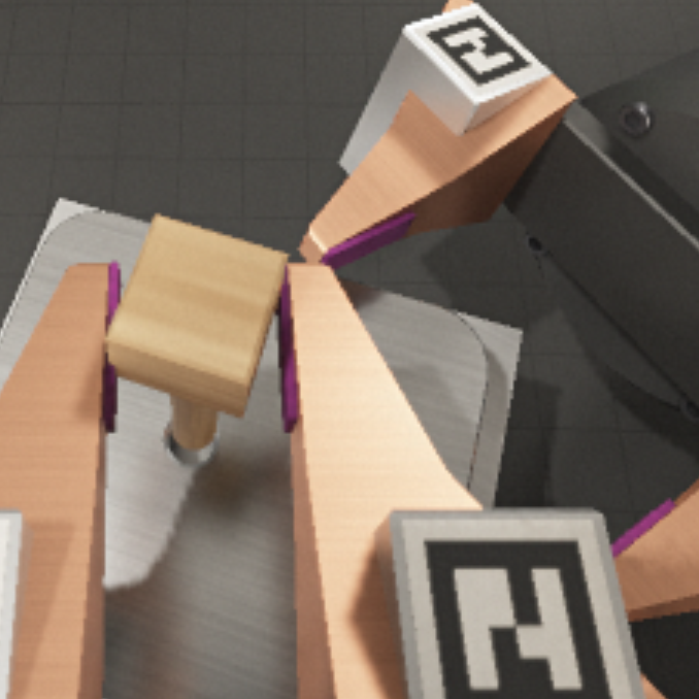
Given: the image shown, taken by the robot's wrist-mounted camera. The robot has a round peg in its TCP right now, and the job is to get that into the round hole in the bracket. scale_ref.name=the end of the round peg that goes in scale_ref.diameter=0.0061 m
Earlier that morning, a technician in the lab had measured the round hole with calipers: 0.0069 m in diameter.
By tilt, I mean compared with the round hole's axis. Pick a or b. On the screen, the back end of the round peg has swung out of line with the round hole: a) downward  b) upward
b

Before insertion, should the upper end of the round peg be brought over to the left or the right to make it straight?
left

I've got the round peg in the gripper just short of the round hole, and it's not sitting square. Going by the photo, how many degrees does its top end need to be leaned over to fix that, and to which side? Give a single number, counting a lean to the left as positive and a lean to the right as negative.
4°
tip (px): (193, 428)
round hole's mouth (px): (191, 439)
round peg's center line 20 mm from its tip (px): (195, 378)
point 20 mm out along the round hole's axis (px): (182, 404)

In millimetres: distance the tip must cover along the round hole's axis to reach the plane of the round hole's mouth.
Can't tell exactly when looking along the axis: about 4 to 20 mm. A side view would settle it.
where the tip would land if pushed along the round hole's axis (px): (197, 445)
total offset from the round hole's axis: 1.3 mm
